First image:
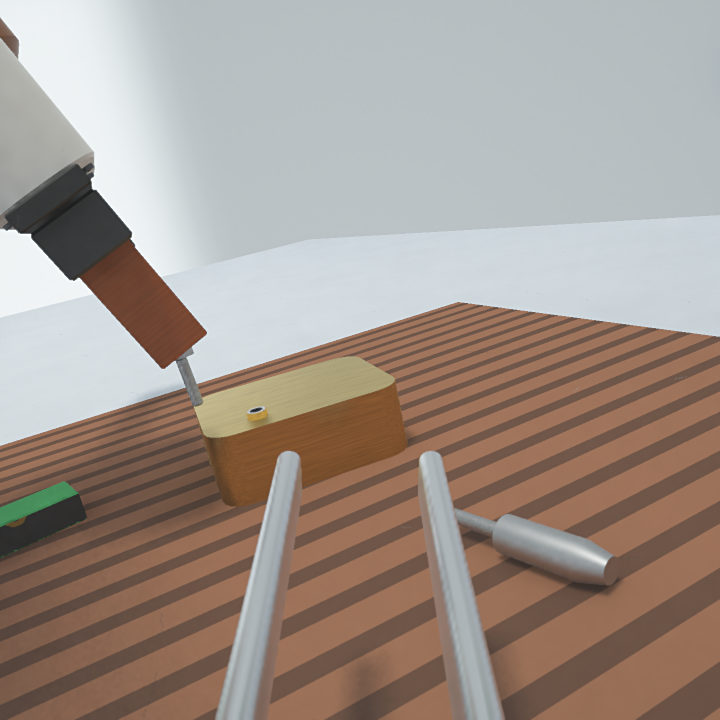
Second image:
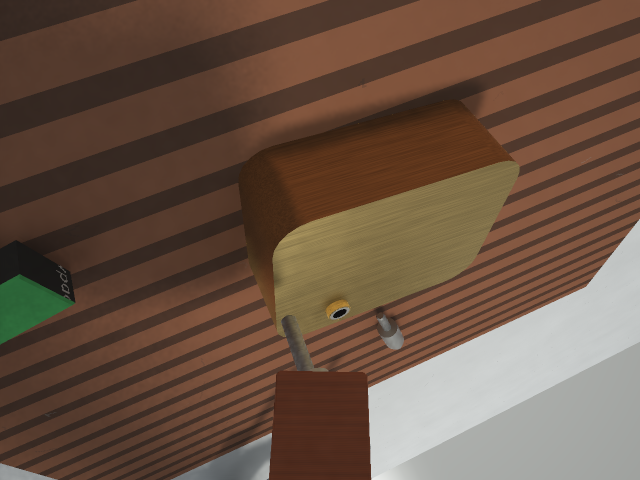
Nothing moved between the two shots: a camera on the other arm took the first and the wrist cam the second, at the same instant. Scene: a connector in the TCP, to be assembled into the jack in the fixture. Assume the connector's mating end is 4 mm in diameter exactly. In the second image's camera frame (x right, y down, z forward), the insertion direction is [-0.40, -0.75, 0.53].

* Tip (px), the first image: x=198, y=405
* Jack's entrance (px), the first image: x=256, y=410
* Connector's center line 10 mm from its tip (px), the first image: x=188, y=379
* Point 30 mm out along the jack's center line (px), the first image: x=234, y=326
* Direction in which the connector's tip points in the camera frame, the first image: [0.31, 0.93, 0.18]
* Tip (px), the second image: x=287, y=318
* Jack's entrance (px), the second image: x=339, y=313
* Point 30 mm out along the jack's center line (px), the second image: x=387, y=407
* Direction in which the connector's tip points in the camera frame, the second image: [-0.32, -0.70, 0.63]
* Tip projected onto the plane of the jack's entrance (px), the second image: x=283, y=308
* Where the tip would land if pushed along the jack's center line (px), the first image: x=200, y=413

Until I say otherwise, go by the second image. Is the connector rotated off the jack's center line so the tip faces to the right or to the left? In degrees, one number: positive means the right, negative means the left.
3

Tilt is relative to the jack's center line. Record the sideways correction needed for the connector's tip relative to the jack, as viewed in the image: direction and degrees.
Left, 3°

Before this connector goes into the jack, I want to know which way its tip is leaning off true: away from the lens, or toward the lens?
Away from the lens

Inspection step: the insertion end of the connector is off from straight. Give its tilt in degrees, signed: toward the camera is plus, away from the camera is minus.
-7°

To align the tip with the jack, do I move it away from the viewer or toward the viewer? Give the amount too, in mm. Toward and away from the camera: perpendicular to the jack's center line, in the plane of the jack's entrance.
Away, 19.1 mm

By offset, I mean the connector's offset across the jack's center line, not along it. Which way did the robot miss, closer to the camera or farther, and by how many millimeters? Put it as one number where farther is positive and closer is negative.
-19.1 mm
